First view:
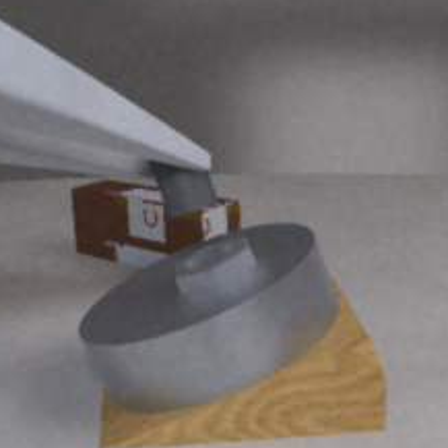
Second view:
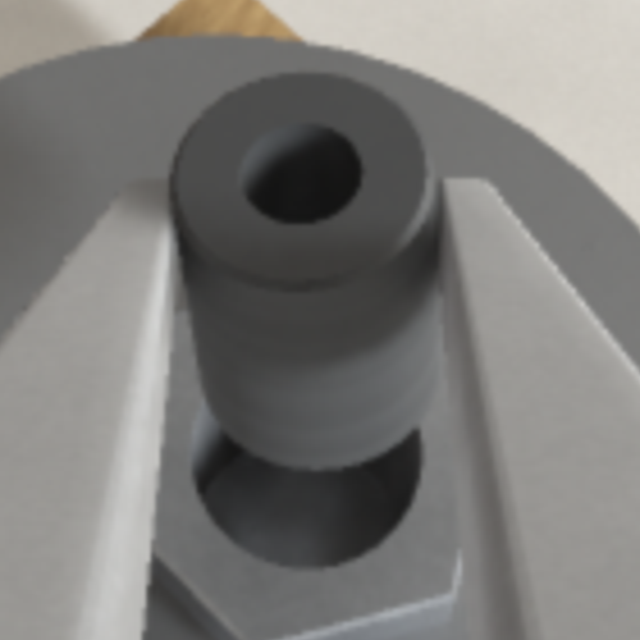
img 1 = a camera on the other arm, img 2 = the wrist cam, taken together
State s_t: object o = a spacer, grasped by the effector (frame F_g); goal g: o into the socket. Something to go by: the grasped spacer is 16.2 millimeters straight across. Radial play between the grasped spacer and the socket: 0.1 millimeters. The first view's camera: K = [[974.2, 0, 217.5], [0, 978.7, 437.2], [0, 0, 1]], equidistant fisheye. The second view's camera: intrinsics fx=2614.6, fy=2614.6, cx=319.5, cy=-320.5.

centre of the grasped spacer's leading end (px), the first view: (193, 210)
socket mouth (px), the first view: (210, 256)
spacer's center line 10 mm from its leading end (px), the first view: (183, 179)
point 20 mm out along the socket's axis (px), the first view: (185, 198)
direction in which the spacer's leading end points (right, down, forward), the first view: [0.32, 0.91, 0.25]
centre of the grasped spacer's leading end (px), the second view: (320, 358)
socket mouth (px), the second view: (306, 451)
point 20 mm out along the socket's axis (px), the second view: (318, 345)
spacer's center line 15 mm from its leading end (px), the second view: (307, 227)
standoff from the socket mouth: 16 mm
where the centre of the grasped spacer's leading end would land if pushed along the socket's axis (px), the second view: (311, 440)
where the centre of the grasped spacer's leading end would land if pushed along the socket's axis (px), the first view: (212, 254)

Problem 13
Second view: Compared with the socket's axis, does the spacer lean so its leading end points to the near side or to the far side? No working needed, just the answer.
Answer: near side

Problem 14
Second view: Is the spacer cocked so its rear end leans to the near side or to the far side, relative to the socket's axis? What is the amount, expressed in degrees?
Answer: far side, 10°

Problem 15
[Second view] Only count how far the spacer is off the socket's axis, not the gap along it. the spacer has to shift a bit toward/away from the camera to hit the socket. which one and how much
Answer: toward, 1 mm

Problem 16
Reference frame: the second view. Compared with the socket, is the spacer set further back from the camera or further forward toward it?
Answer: Further back

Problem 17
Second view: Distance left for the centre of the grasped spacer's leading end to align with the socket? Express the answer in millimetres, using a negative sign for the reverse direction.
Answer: 0

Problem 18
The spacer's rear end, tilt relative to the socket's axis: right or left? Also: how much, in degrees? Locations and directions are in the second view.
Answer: left, 7°

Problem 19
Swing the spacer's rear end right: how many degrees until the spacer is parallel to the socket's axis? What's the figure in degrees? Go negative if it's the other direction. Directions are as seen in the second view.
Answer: 7
